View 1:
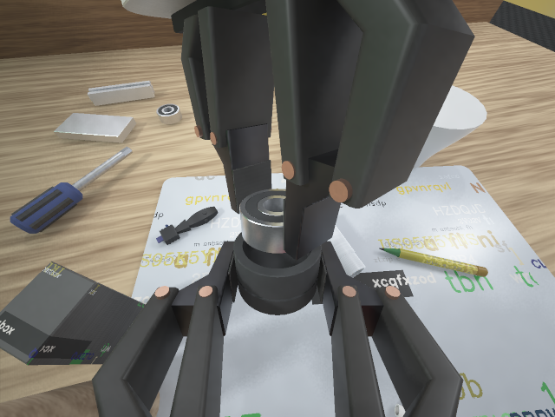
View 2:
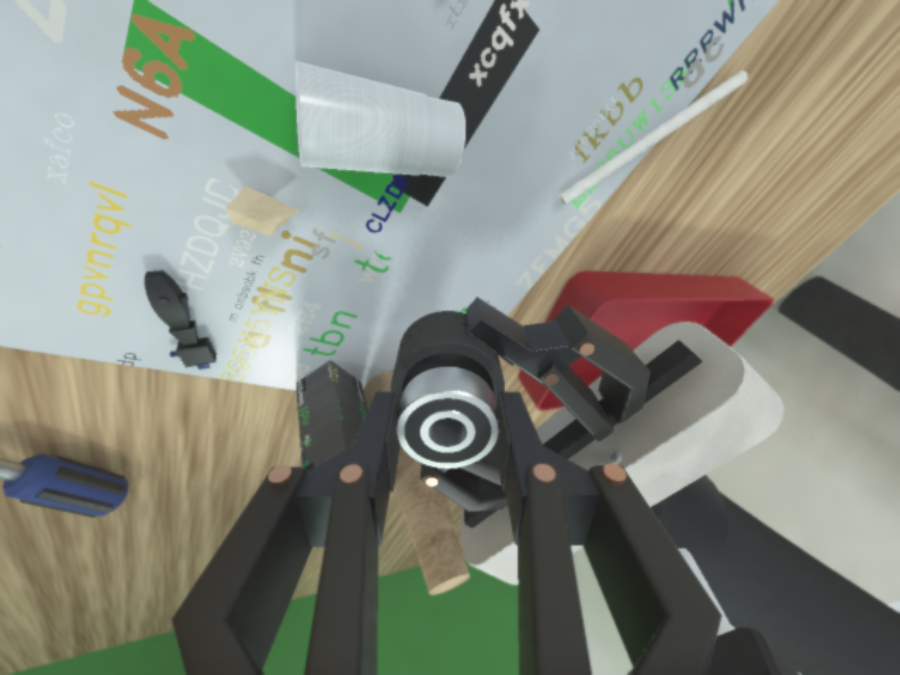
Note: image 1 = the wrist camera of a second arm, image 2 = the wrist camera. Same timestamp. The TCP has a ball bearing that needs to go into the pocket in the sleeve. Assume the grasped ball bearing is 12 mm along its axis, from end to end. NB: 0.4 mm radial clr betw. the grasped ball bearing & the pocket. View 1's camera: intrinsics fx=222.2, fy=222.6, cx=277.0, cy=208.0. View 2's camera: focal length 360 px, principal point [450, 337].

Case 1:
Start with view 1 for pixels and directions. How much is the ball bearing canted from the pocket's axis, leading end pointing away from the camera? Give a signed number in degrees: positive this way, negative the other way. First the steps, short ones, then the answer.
Leading end at [277, 229]
10 mm back along its center line: [277, 208]
If it were straight, that would be at [277, 208]
The difference has a component of 0.1 px away from the camera
At about 1.3 px/mm, that's 0.1 / 1.3 = 0.1 mm
Its back end leans asin(0.1 / 10) = 1° that way, so its leading end points towards the camera
Answer: -1

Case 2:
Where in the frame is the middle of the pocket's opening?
[277, 242]

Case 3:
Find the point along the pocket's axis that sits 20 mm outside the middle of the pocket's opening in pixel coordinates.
[277, 202]

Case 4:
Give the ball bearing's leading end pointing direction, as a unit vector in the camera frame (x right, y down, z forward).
[0.00, 0.86, 0.51]

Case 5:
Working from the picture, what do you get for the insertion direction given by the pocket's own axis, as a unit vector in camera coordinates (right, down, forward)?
[0.00, 0.86, 0.51]

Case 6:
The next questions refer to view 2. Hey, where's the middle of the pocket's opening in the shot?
[447, 391]

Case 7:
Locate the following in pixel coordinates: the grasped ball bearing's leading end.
[447, 405]

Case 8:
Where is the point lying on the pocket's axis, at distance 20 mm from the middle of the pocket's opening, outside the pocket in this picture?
[448, 435]

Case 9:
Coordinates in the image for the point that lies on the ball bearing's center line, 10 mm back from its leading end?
[447, 428]

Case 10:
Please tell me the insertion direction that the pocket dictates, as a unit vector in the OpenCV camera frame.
[-0.01, -0.49, 0.87]

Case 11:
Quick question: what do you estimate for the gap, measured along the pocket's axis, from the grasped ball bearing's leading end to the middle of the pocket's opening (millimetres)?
7.2 mm

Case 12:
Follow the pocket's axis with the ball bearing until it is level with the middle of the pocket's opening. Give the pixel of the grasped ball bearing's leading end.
[447, 391]

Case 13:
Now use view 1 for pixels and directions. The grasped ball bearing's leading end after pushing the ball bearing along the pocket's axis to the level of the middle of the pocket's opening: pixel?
[277, 242]
